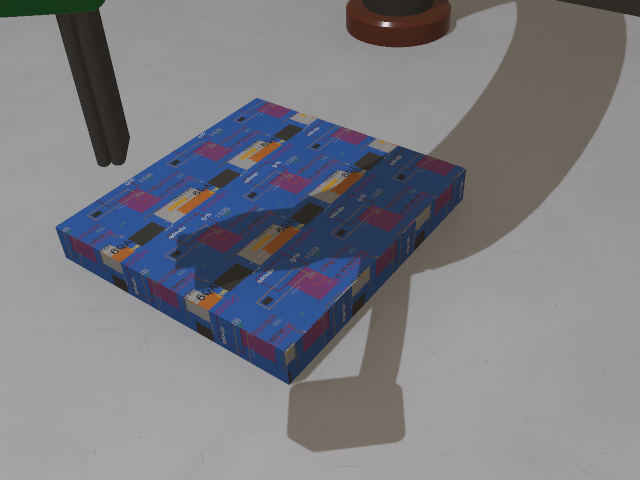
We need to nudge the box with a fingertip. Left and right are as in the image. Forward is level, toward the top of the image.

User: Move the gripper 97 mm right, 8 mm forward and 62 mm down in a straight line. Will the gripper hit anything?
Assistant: No
